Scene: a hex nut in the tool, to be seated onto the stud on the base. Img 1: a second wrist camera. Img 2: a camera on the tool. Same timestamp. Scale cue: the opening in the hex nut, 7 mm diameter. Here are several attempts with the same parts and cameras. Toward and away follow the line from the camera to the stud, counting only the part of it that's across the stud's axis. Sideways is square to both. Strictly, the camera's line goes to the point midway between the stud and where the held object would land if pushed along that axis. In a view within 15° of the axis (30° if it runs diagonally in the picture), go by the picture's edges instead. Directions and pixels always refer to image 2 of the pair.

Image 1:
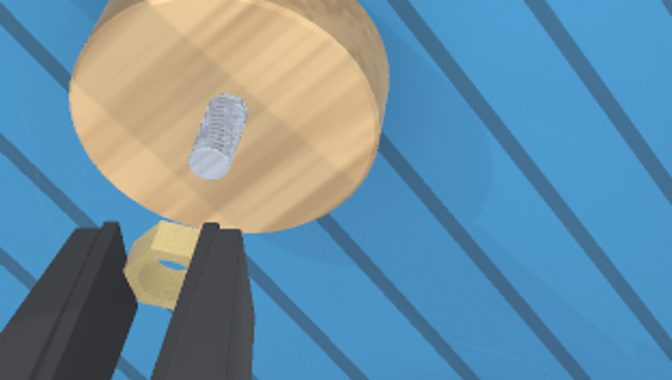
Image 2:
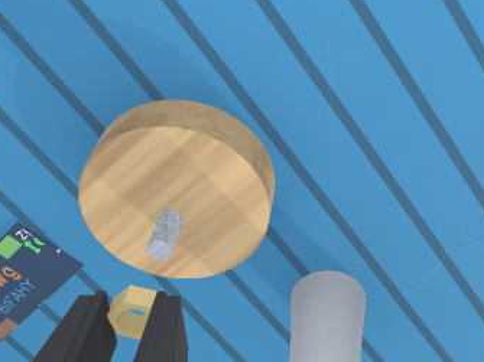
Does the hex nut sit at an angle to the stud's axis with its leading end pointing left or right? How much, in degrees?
0°
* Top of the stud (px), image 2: (159, 251)
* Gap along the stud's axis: 16.1 mm

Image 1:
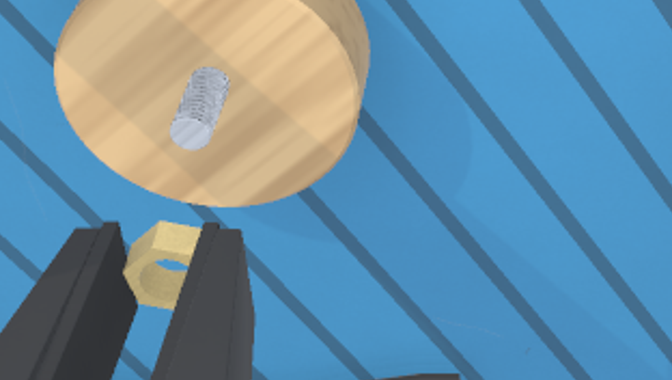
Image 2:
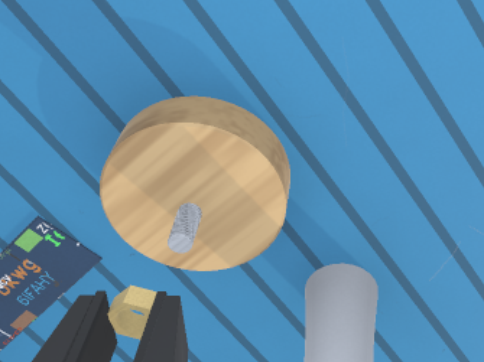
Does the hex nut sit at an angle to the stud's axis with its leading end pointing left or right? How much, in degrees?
3° right
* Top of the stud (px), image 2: (179, 244)
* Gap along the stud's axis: 20.6 mm

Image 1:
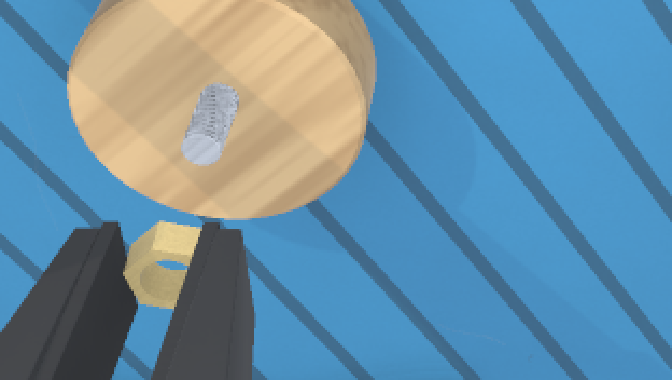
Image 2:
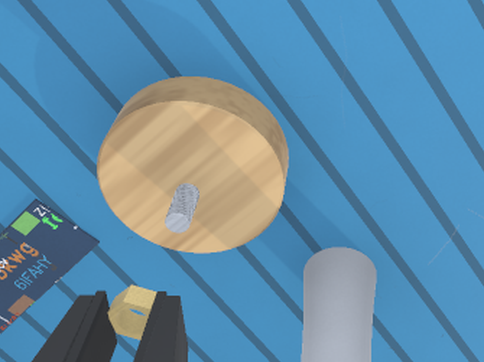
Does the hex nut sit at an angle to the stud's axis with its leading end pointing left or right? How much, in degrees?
4° right
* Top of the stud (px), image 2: (177, 223)
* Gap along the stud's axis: 22.5 mm

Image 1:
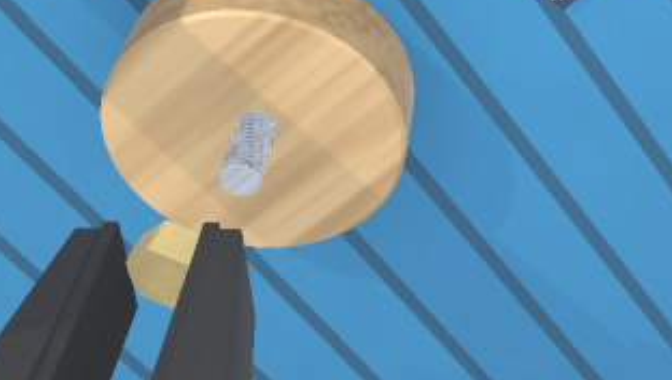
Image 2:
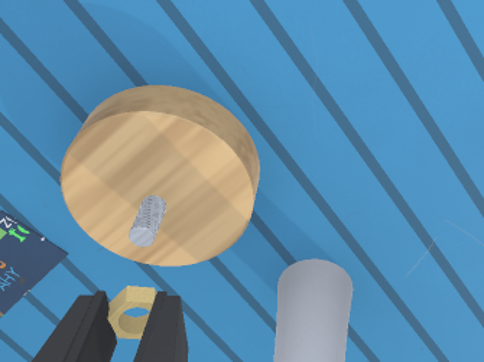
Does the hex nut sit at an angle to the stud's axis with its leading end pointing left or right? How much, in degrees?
11° left
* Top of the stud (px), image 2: (141, 237)
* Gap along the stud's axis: 16.8 mm

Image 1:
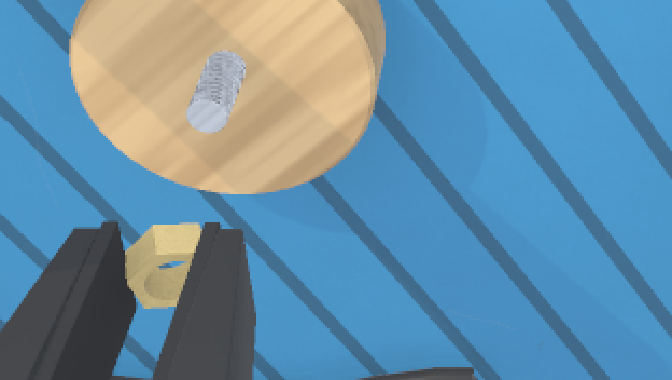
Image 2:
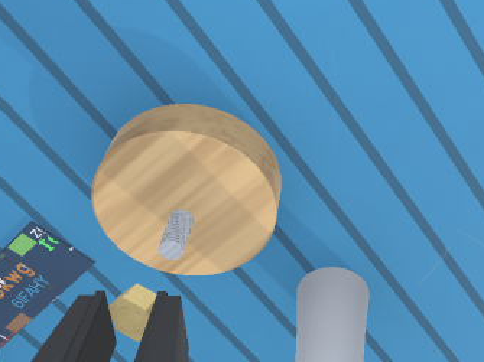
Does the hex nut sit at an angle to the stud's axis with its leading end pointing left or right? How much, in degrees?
21° right
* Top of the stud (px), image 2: (170, 251)
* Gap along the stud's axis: 21.3 mm
